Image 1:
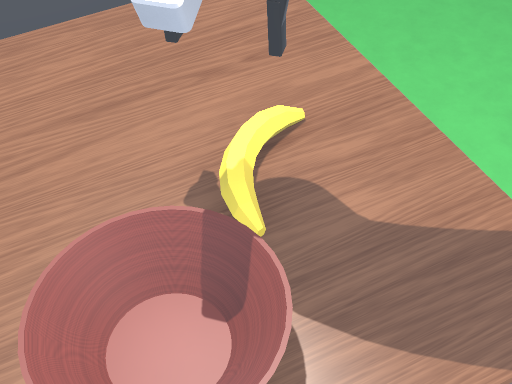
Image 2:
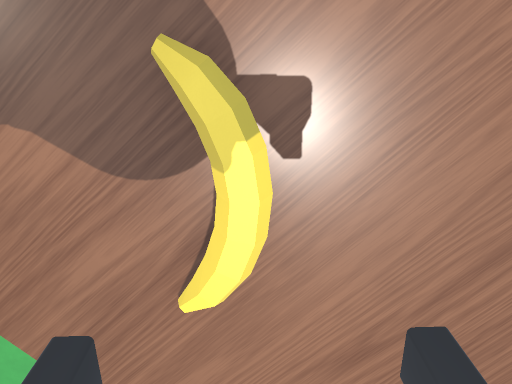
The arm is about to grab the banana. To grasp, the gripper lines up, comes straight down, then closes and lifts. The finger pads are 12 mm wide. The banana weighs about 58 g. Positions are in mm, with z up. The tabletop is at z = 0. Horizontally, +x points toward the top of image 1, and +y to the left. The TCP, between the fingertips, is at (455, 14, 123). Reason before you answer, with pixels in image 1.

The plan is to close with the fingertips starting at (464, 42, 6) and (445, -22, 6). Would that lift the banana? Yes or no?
Open fingertips: (205, 155) and (280, 168)
Their height above the table: 6 mm
Way in: clear.
The fingers overlap it by 18 mm from their tips.
Width at the pads: 28 mm
Once gripped, the pads press on it head-on.
Weight: about 58 g
Center of mass: (250, 156), 9 mm horizontally from the middle of where it's gripped
The pads can hold that.
Answer: Yes
